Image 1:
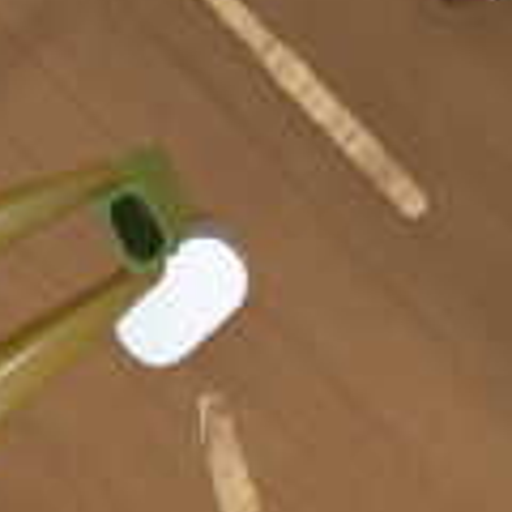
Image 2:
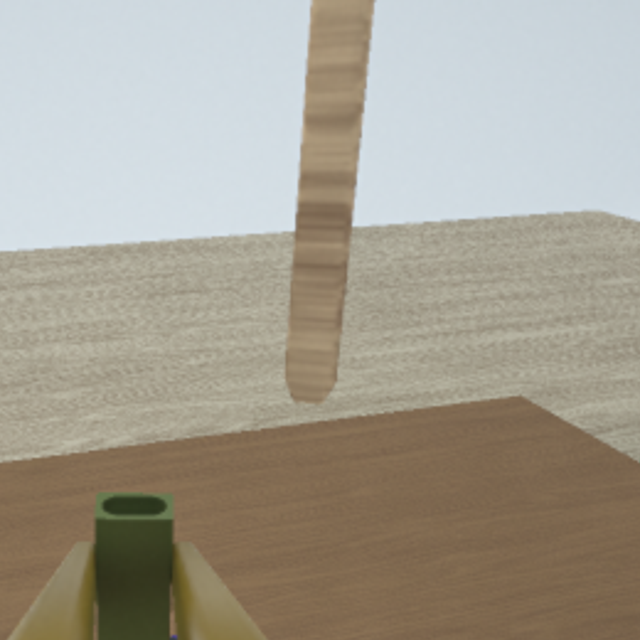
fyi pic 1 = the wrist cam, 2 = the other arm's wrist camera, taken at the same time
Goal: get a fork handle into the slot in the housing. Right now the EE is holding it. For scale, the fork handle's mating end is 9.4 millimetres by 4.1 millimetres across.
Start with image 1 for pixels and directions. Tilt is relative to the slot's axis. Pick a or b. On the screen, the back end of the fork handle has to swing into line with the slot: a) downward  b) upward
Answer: a

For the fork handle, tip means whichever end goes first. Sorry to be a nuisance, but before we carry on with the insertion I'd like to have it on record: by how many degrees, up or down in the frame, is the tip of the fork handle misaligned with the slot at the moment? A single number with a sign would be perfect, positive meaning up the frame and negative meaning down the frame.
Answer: -4.5°

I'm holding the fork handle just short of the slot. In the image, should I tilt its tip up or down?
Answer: Up

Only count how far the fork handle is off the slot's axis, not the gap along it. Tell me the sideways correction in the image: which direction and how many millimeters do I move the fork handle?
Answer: Left, 14 mm

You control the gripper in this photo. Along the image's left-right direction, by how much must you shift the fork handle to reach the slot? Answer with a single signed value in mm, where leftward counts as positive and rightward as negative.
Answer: +14 mm

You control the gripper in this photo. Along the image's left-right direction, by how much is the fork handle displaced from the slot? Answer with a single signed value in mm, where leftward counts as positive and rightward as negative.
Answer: -14 mm

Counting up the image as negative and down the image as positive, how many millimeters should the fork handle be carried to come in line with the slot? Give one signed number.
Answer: -28 mm

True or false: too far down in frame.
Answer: True

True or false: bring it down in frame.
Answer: False

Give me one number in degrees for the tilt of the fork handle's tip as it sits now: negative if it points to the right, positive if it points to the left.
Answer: +6.6°

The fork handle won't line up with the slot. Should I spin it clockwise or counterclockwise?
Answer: Spin it 25.5° counterclockwise.

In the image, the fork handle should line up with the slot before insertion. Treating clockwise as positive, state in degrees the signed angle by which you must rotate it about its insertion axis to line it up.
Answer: -25.5°

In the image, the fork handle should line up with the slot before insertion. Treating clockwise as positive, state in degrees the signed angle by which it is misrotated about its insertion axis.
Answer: +25.5°
